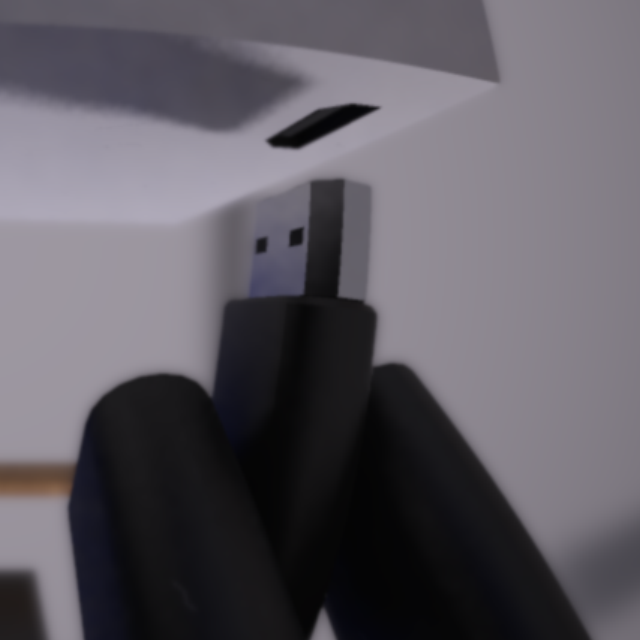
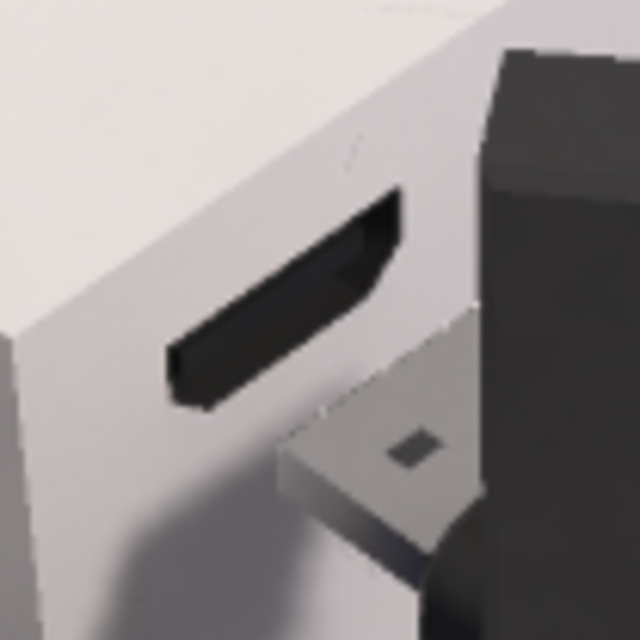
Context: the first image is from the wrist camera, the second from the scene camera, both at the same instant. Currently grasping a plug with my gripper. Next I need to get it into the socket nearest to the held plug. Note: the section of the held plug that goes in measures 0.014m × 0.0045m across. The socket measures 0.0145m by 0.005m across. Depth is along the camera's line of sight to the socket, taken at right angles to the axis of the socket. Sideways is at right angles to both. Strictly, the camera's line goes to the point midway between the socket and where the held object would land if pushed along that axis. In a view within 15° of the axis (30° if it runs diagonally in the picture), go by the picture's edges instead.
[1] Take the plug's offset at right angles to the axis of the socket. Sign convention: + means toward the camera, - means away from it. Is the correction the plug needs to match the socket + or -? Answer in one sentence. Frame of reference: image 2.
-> The correction is +.

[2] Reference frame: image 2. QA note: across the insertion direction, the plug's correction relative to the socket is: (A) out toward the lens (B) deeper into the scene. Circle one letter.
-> A

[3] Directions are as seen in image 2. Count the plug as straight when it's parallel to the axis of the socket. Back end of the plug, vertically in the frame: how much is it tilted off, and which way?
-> 5°, down

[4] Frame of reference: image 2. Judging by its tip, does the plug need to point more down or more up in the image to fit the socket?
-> down

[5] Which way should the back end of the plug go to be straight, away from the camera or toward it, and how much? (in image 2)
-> Toward the camera, 5 degrees.
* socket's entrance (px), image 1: (313, 128)
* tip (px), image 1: (304, 194)
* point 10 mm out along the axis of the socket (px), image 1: (320, 244)
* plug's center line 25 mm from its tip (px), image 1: (266, 496)
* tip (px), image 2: (387, 397)
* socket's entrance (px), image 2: (287, 309)
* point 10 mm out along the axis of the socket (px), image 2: (460, 410)
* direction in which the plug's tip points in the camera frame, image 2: [-0.72, -0.56, 0.40]
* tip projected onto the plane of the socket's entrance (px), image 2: (287, 339)
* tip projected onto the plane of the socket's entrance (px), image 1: (298, 126)

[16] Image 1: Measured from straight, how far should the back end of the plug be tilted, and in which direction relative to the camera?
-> 4°, away from the camera

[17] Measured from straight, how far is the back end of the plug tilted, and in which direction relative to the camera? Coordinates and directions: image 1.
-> 4°, toward the camera

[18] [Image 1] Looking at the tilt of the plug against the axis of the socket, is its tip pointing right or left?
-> right
